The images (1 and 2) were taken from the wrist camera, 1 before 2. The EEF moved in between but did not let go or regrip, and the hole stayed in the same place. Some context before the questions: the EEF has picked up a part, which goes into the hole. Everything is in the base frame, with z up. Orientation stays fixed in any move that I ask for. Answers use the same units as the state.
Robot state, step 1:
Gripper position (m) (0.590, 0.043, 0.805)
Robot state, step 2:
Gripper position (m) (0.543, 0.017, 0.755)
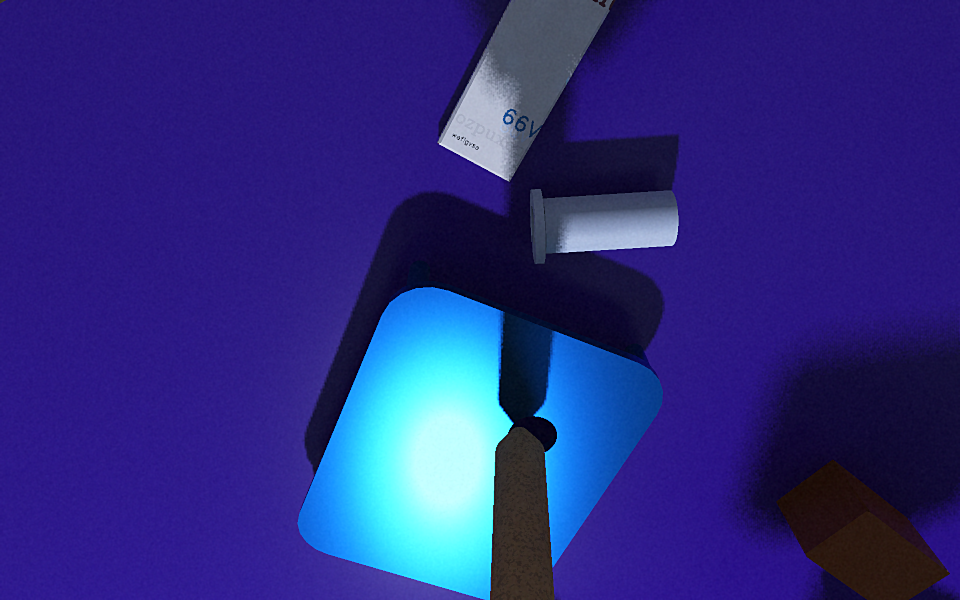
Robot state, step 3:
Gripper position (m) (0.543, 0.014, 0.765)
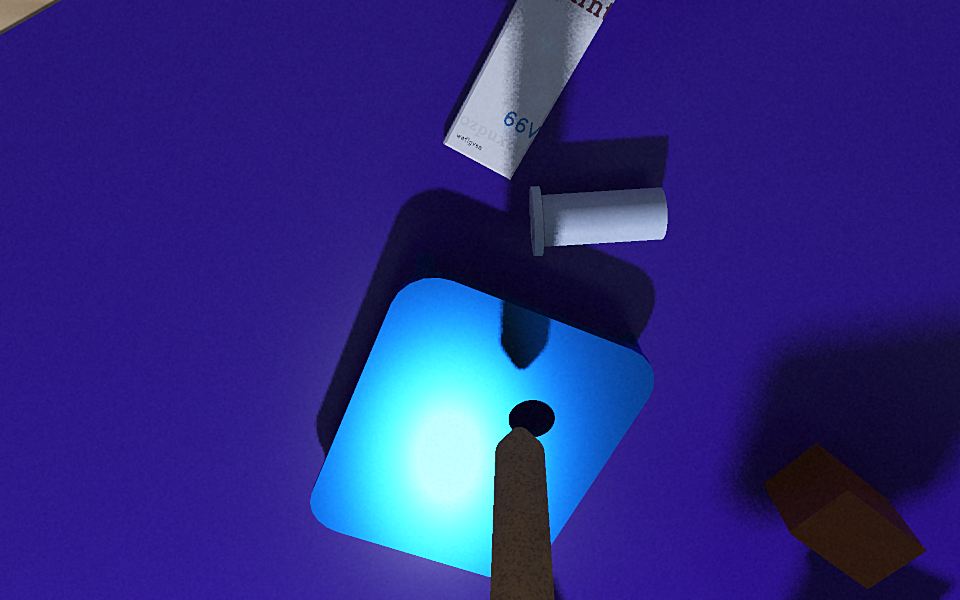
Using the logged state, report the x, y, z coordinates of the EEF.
(0.543, 0.014, 0.765)
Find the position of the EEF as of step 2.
(0.543, 0.017, 0.755)
